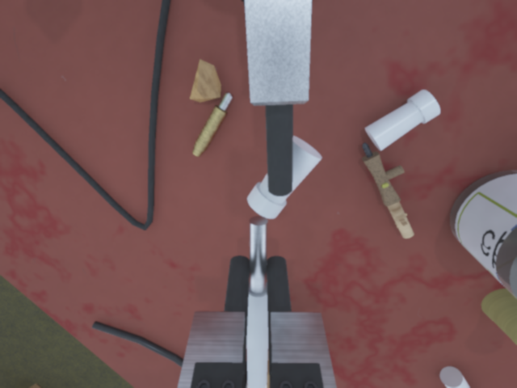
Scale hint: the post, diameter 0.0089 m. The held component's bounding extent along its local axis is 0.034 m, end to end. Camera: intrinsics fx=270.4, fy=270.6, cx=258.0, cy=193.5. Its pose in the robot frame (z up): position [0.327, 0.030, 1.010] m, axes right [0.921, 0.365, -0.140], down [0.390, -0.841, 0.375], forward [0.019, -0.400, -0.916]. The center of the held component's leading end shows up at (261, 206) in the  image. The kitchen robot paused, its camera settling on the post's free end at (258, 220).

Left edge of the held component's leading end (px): (247, 198)
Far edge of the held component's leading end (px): (262, 198)
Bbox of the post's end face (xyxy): [249, 215, 267, 225]
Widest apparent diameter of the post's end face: 19 px
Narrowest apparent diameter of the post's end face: 10 px
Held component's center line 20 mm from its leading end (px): (286, 173)
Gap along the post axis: 6.5 mm
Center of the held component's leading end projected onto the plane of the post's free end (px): (261, 218)
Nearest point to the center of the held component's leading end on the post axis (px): (258, 208)
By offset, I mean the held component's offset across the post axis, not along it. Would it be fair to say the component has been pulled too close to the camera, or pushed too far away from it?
pushed
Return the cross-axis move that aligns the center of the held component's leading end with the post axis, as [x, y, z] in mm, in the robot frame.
[-1.2, -0.6, 1.9]
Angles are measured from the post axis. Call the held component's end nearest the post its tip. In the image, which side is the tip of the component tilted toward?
Left
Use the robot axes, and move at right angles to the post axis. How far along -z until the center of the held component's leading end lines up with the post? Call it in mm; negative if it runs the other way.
-1.9
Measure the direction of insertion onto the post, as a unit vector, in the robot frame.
[0.35, -0.93, -0.07]
